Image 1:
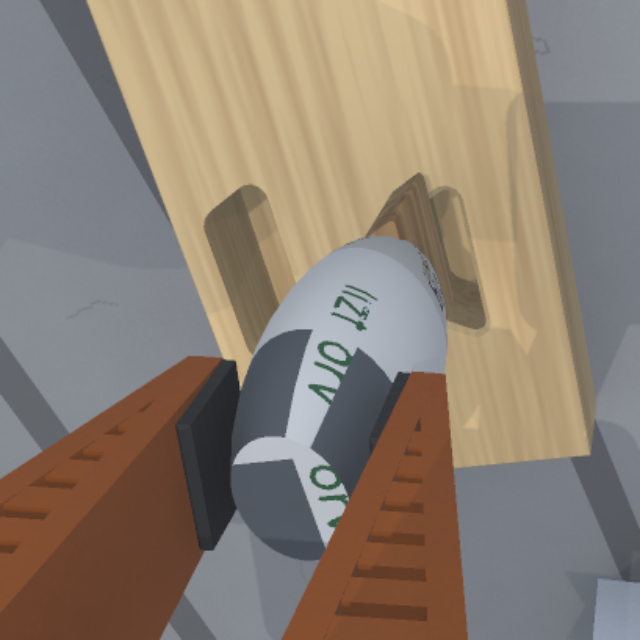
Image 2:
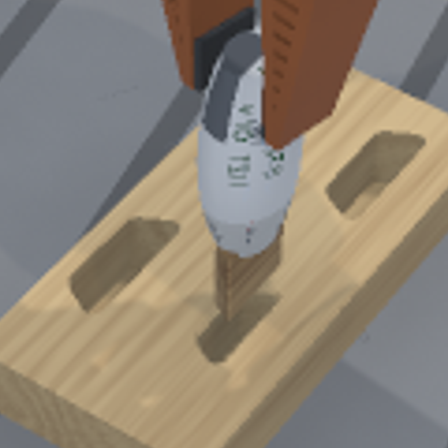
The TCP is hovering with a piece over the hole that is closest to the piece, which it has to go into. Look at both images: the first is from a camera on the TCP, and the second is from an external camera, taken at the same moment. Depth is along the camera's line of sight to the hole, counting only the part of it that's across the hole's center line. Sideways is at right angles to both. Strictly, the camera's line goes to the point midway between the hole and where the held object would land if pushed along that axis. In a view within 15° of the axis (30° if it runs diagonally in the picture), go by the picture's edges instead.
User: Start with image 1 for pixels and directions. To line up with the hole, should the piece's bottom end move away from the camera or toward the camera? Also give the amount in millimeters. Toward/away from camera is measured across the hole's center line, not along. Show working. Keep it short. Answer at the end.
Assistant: Image 1: tip at [421, 240], hole at [446, 266]
Image 2: tip at [244, 287], hole at [233, 320]
Let g be the gap along the axis, d the offset away from image 1's camera, and s the offset to the right in image 1
s ≈ -5.6 mm
In image 1 it looks -2.3 mm out along the axis: 0.43 g + 0.9 d + 0.03 s = -2.3
In image 2 it looks 8.3 mm out along the axis: 0.65 g - 0.28 d - 0.71 s = 8.3
Solving: g = 4.7 mm, d = -4.6 mm
Answer: 4.6 mm away

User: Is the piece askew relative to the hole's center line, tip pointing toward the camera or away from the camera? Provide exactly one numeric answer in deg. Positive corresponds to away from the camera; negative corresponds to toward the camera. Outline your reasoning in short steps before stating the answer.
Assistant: If it were straight, the piece would be seen about 25° from end-on
It's seen about 25° from end-on
Its tail end leans 25 - 25 = 0°
Answer: 0
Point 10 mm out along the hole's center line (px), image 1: [436, 289]
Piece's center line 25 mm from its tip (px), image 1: [390, 302]
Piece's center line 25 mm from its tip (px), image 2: [247, 217]
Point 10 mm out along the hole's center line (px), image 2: [235, 293]
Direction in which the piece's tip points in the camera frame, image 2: [-0.06, 0.67, 0.74]
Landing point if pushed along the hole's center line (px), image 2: [243, 299]
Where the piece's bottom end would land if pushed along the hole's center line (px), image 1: [426, 230]

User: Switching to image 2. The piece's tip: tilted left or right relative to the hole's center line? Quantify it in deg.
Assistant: 0 deg
